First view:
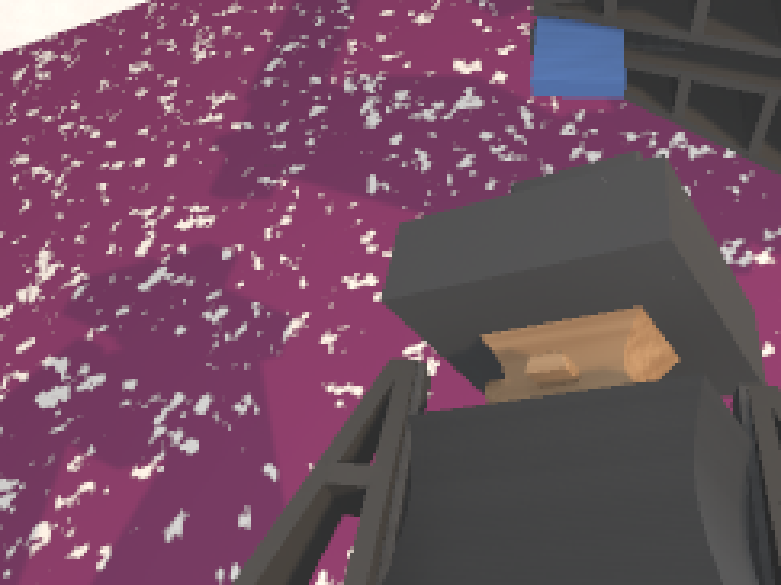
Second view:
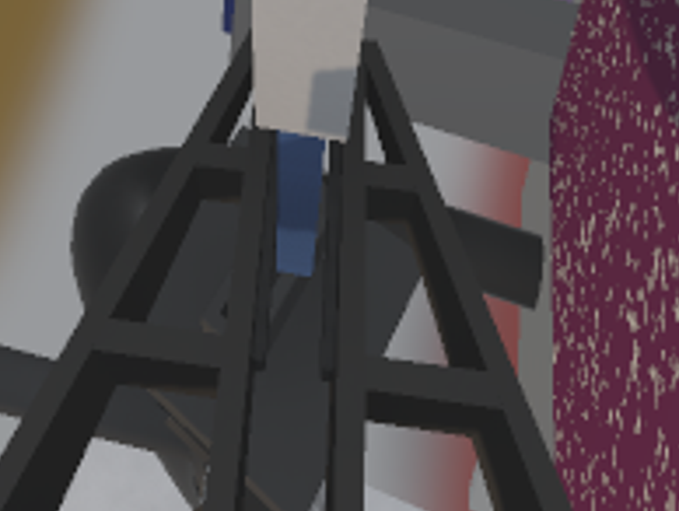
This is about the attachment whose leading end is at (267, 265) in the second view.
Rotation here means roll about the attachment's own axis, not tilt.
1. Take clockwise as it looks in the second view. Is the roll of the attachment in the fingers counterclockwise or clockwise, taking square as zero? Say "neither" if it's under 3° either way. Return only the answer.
Clockwise
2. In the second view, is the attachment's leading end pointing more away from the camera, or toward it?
Toward
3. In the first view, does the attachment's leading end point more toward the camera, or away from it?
Away
